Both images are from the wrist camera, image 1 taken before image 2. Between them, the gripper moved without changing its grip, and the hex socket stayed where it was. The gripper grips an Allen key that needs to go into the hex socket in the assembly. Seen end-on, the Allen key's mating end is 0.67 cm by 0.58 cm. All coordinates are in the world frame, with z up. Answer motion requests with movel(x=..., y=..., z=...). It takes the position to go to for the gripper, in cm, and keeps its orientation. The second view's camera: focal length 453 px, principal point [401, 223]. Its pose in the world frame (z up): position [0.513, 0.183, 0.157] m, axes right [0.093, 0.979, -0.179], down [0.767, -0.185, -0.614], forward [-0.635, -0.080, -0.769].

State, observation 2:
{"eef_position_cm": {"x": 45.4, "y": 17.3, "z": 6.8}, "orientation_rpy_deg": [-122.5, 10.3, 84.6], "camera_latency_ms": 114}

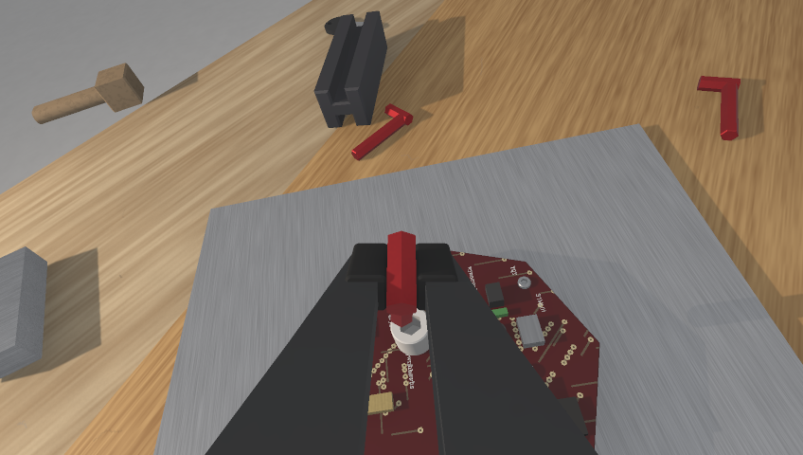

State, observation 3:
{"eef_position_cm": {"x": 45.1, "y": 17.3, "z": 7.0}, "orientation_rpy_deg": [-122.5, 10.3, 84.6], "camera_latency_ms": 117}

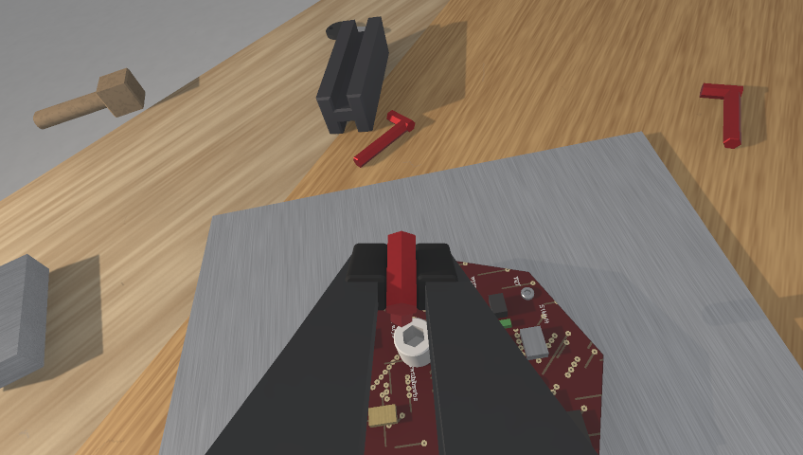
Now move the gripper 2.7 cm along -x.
movel(x=42.4, y=17.3, z=7.0)

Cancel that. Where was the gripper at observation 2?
{"x": 45.4, "y": 17.3, "z": 6.8}

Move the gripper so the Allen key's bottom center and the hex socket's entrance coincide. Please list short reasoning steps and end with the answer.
Now at {"x": 45.1, "y": 17.3, "z": 7.0}
Move by {"x": -0.2, "y": 0.1, "z": -1.7}
x: 45.1 - 0.2 = 44.9
y: 17.3 + 0.1 = 17.4
z: 7.0 - 1.7 = 5.3
Answer: movel(x=44.9, y=17.4, z=5.3)
